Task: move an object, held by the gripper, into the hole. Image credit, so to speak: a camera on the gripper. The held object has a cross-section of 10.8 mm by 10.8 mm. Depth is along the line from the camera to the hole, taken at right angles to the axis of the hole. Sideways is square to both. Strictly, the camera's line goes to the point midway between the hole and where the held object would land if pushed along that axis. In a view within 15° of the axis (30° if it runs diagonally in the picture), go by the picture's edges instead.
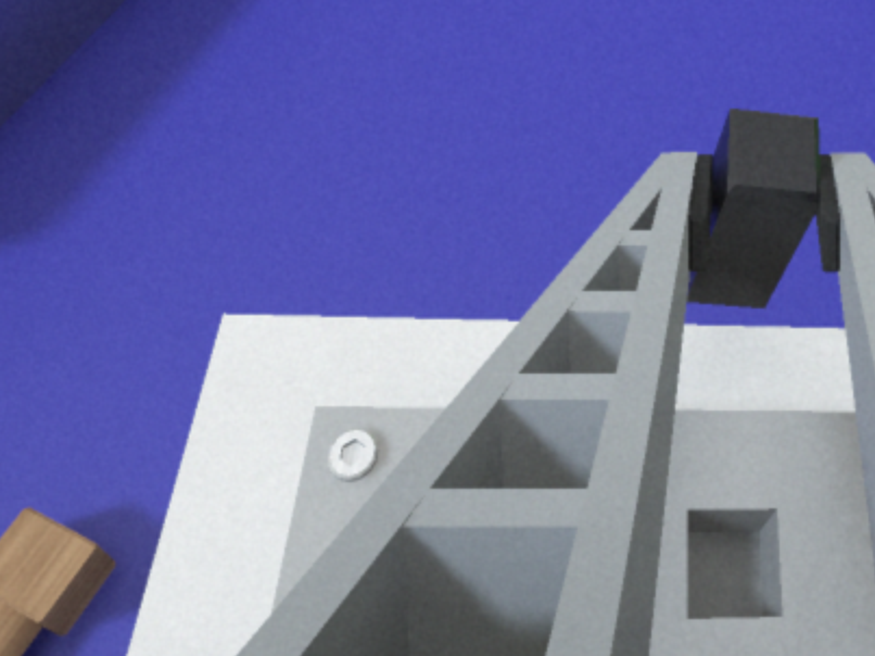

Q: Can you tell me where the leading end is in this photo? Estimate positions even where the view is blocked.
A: (725, 268)
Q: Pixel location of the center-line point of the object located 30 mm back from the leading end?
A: (770, 164)
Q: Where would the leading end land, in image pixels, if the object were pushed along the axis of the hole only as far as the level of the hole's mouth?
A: (721, 276)
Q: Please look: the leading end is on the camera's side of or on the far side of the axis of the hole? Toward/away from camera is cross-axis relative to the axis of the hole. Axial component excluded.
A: far side
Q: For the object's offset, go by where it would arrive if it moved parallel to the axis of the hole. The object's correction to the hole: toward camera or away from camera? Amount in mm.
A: Toward camera, 29.1 mm.
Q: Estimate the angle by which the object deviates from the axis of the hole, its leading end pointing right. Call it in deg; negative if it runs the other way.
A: -1
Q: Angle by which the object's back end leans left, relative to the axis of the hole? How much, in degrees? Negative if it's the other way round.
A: -1
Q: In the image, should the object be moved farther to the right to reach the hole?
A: Yes
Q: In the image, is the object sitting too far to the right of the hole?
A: No
